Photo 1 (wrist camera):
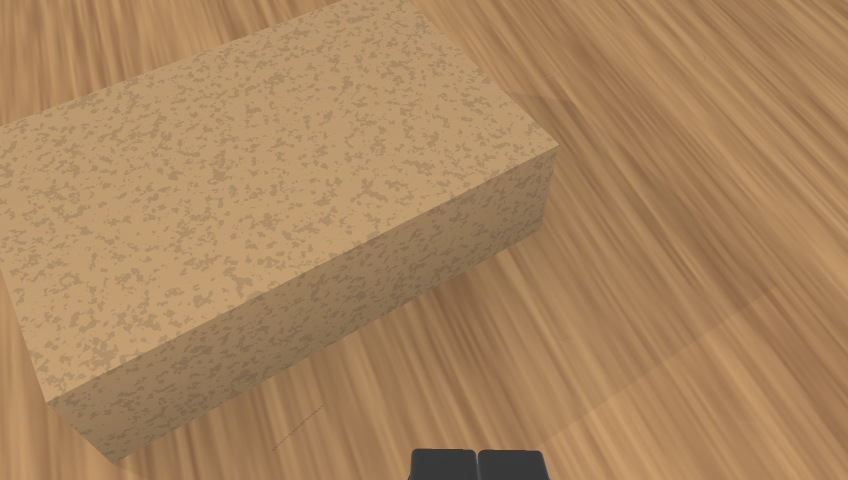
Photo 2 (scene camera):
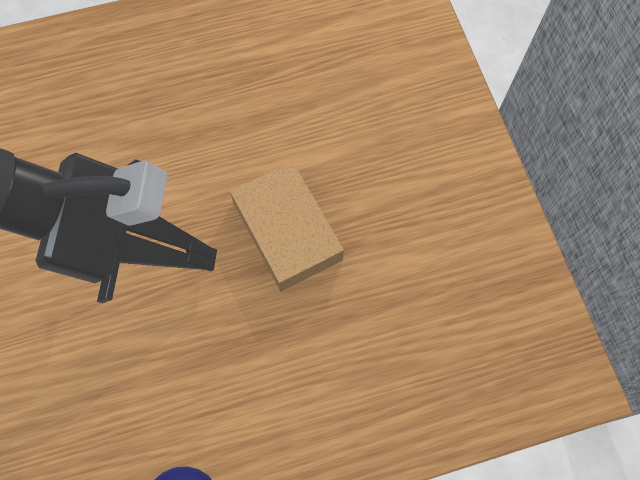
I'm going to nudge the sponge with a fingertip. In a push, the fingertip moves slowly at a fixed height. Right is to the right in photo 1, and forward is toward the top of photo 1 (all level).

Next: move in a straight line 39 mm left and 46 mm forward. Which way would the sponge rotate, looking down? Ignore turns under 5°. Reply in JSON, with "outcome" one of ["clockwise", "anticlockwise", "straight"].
{"outcome": "clockwise"}

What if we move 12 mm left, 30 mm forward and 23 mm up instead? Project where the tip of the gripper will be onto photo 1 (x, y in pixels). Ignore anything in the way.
(403, 244)
